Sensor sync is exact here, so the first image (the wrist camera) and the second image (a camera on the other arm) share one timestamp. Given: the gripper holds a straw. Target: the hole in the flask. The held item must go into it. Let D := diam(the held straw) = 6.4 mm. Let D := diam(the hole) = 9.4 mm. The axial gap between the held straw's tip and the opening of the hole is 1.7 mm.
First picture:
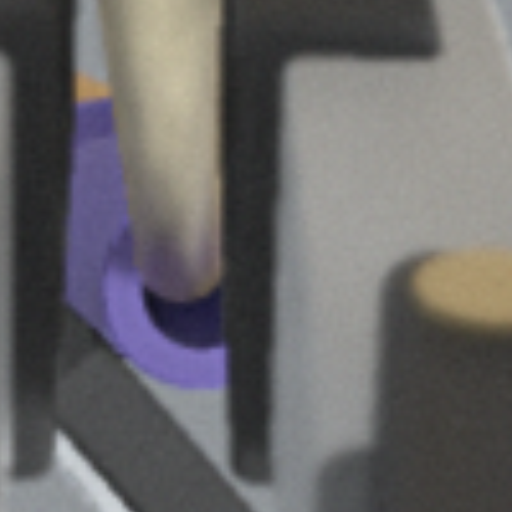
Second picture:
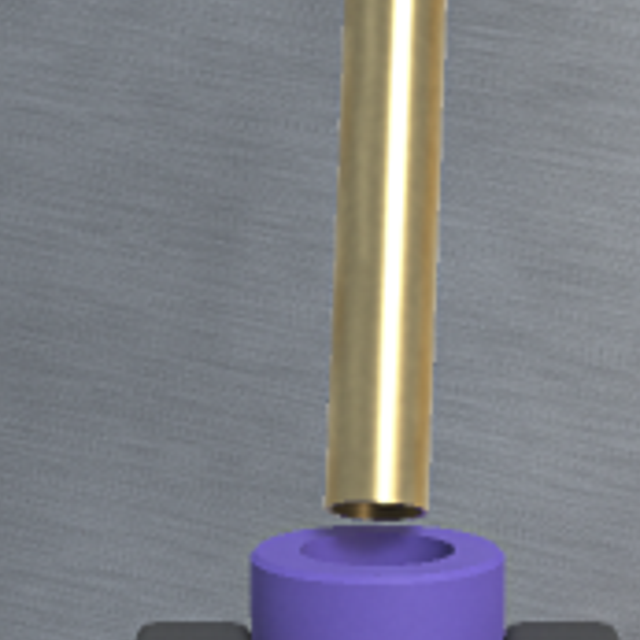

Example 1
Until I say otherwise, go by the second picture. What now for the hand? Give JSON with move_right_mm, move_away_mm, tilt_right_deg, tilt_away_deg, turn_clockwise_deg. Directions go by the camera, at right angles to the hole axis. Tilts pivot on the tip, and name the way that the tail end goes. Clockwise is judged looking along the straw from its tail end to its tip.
{"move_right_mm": 0.1, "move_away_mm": -3.2, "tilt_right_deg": -2, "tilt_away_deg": -22, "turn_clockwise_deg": 0}
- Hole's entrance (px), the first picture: (204, 285)
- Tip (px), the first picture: (180, 257)
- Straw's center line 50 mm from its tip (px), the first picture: (168, 103)
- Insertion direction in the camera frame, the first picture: [-0.18, -0.09, 0.98]
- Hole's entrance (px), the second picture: (377, 549)
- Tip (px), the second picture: (376, 511)
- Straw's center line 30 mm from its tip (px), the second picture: (394, 31)
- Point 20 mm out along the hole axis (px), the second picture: (377, 206)
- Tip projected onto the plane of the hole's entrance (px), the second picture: (376, 537)
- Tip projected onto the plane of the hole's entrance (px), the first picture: (175, 254)
